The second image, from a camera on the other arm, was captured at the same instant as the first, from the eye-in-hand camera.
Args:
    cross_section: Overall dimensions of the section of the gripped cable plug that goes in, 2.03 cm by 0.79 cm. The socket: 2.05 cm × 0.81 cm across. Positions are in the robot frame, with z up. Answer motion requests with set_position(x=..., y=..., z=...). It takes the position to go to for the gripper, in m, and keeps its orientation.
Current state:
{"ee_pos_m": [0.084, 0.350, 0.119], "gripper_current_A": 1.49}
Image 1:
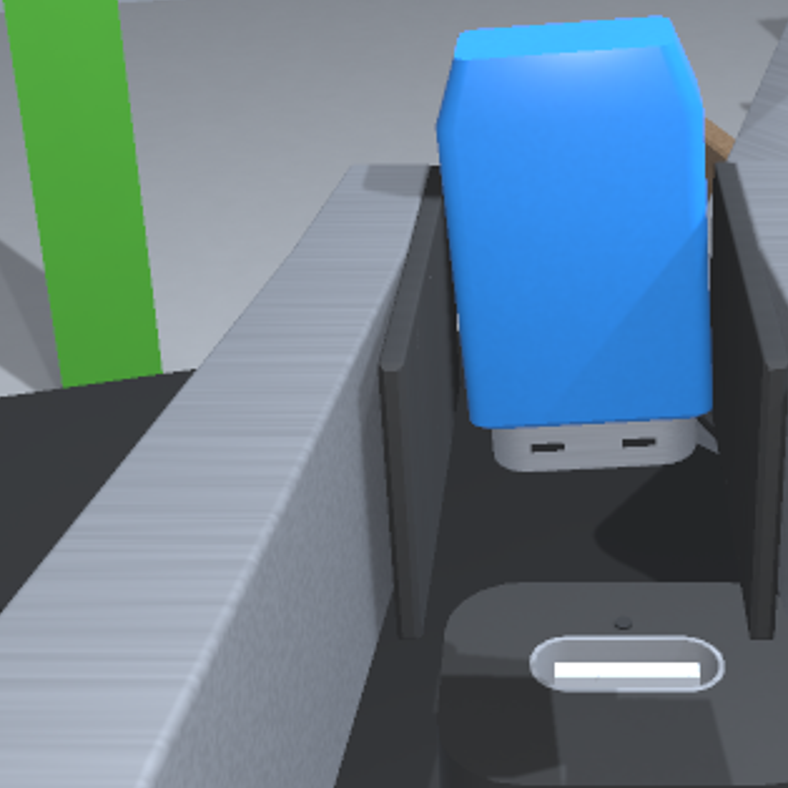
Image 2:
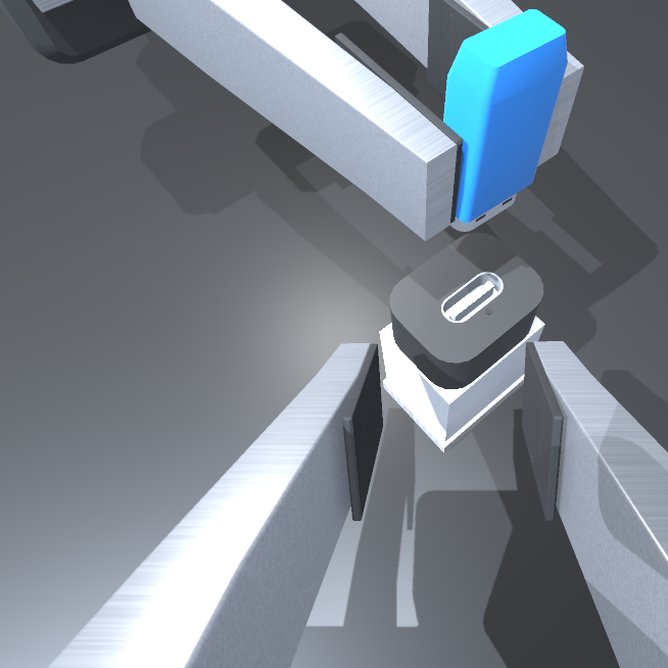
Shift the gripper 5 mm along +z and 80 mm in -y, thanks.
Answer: set_position(x=0.084, y=0.270, z=0.124)

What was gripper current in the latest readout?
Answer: 1.49 A

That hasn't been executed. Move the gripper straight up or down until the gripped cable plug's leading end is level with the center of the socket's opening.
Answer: set_position(x=0.084, y=0.350, z=0.088)
